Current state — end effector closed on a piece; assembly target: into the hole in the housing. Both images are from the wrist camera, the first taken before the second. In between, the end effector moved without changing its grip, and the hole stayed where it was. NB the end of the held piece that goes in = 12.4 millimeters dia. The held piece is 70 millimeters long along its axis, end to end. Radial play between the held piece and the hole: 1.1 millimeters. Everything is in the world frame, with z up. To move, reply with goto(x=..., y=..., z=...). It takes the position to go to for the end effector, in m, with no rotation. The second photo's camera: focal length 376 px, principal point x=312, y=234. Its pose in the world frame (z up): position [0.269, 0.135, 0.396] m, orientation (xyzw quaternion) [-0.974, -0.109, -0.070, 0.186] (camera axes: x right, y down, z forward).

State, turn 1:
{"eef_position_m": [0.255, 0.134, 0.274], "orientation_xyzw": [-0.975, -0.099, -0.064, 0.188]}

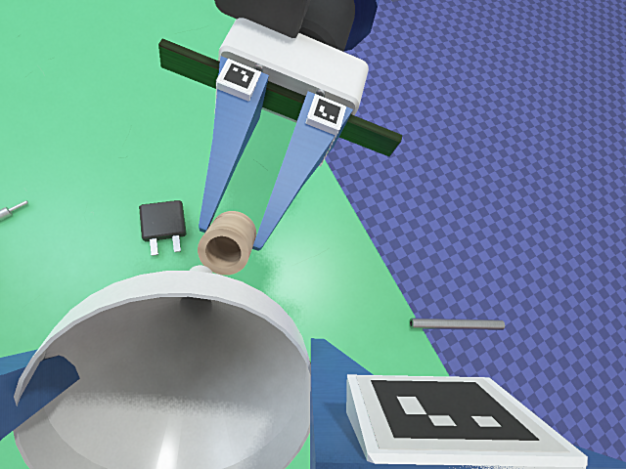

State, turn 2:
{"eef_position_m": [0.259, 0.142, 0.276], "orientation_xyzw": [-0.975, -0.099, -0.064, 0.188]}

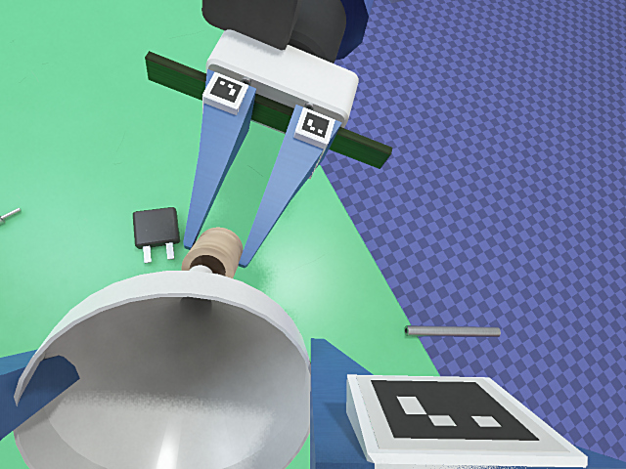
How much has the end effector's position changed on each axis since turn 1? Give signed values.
[0.004, 0.008, 0.002]

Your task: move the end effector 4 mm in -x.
goto(x=0.255, y=0.142, z=0.276)
